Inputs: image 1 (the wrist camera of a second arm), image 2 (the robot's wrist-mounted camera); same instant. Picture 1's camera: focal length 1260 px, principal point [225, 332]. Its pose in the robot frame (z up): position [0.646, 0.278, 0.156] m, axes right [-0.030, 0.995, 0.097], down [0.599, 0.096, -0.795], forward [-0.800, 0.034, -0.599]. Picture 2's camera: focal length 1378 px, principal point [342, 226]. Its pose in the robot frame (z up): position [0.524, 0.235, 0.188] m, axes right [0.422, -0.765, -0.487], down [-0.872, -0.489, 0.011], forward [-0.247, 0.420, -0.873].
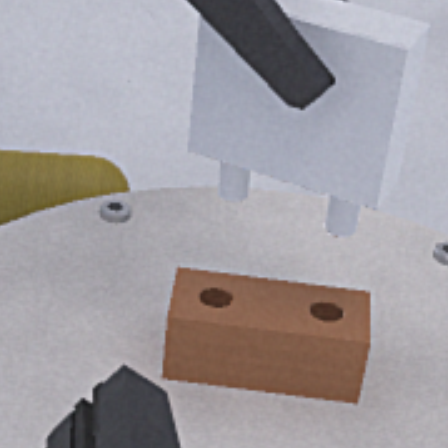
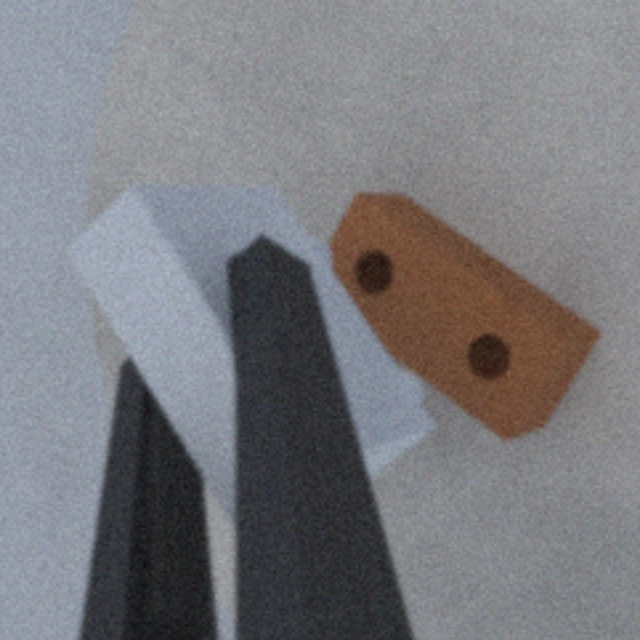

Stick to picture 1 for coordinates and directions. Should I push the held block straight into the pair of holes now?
No. Twist the held block 20° counterclockwise, as seen from its tail end. Then push it straight in.
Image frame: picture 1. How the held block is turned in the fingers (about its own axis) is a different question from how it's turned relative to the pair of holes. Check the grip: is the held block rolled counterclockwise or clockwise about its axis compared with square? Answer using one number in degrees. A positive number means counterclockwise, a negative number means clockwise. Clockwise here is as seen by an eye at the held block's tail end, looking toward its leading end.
0
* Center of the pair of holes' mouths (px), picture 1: [271, 303]
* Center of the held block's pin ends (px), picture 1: [285, 213]
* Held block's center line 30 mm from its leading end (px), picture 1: [311, 33]
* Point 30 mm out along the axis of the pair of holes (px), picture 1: [295, 141]
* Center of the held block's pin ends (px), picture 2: [359, 325]
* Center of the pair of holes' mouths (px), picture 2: [429, 313]
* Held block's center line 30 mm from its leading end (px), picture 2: [205, 349]
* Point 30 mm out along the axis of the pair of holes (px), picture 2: [303, 333]
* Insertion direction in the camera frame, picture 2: [0.49, -0.01, 0.87]
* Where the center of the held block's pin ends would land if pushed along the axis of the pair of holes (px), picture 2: [427, 314]
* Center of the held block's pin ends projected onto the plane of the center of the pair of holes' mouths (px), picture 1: [272, 303]
